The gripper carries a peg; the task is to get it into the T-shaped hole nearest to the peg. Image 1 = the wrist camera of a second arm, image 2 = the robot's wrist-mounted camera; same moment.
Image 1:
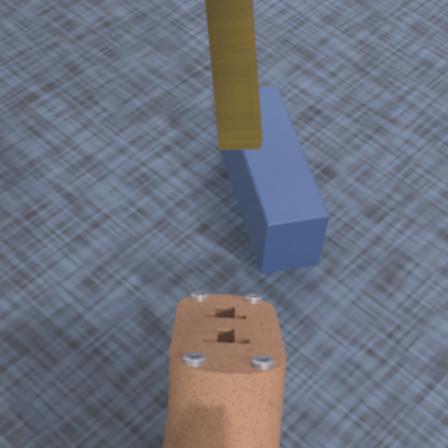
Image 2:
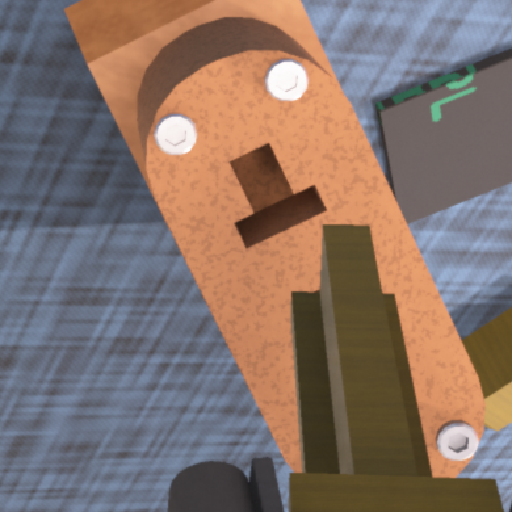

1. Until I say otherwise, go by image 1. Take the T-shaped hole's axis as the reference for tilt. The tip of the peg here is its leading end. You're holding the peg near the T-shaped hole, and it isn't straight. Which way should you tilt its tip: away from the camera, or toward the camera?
toward

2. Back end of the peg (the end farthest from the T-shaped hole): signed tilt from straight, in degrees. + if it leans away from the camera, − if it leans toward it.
-6.2°

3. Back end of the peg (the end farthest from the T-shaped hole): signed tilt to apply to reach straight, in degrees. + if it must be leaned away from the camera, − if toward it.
6.2°

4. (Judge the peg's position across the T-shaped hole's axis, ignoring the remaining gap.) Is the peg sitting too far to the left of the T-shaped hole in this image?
No

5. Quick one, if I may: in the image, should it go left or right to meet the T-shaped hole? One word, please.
left

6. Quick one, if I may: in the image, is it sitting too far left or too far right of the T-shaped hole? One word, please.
right

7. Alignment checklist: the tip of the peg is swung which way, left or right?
right

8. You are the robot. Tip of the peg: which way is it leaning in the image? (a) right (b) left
a

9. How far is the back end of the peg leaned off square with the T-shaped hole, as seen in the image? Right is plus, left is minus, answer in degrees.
-8.0°
